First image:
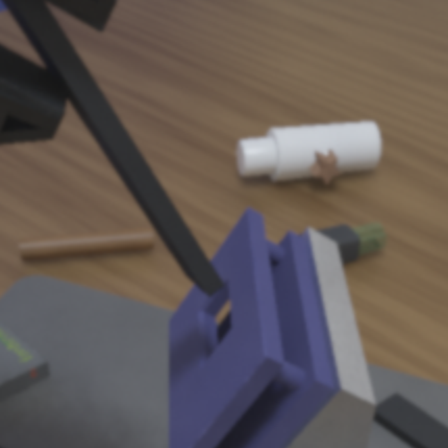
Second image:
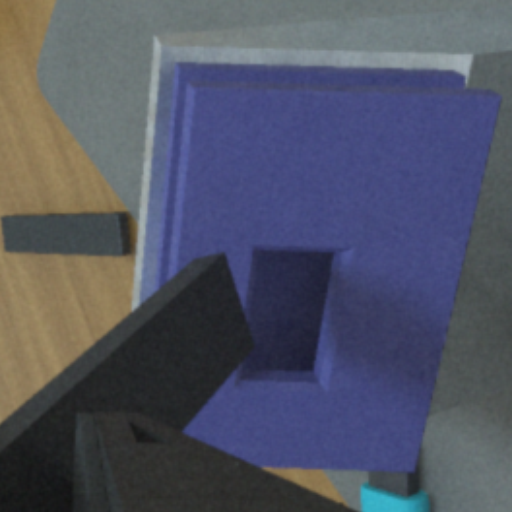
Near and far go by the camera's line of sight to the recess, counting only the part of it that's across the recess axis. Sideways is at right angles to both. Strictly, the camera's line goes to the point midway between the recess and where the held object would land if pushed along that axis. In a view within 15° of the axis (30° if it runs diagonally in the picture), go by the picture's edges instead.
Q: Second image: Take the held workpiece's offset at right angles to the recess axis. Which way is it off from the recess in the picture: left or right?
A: Left

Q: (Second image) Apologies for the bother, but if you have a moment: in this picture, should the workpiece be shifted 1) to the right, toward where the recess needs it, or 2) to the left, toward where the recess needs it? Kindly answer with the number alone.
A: 1

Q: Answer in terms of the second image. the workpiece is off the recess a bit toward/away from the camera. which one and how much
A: toward, 12.6 mm

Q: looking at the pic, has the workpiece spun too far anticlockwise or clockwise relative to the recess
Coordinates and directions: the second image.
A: anticlockwise

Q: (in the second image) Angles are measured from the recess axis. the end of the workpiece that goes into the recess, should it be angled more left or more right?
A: left

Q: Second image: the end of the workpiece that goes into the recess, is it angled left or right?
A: right

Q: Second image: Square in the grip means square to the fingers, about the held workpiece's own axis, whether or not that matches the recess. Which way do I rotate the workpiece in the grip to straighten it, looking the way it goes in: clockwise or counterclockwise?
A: clockwise
